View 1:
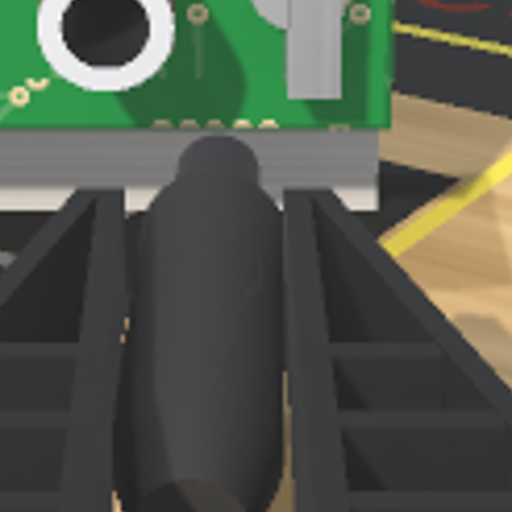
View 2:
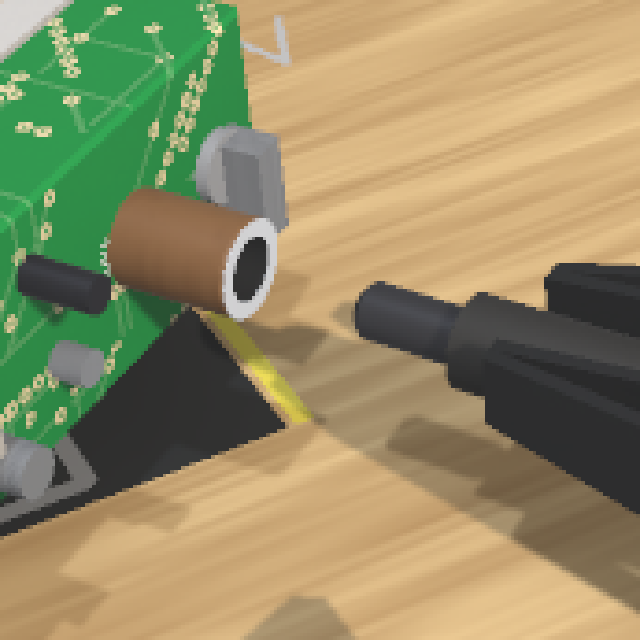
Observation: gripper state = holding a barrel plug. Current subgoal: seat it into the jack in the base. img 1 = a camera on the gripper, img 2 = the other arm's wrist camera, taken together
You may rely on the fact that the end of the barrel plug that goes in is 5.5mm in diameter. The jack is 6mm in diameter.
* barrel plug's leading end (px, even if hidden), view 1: [218, 168]
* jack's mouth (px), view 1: [105, 27]
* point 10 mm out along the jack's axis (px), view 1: [99, 80]
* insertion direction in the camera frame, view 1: [0.00, -0.32, 0.95]
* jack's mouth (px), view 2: [250, 269]
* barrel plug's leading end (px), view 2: [364, 307]
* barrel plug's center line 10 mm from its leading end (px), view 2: [460, 337]
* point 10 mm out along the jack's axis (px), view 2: [349, 297]
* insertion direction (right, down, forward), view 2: [-0.87, -0.27, 0.41]
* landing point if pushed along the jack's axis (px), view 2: [301, 289]
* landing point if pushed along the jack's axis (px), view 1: [218, 130]

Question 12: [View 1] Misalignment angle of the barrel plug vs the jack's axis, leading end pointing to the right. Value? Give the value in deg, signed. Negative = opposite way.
2

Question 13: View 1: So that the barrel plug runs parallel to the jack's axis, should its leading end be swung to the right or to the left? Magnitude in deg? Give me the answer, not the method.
2° left

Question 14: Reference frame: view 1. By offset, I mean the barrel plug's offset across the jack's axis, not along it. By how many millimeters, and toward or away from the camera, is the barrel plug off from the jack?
7.1 mm away from the camera.

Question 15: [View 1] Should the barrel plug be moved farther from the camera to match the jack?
No

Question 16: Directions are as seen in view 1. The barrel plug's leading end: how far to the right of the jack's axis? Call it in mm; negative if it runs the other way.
7.9

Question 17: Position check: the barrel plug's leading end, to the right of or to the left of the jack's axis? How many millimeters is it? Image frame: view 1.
7.9 mm right

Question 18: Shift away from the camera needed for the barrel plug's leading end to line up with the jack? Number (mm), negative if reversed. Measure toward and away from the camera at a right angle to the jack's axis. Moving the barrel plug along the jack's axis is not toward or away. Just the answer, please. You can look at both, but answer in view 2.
-10.6
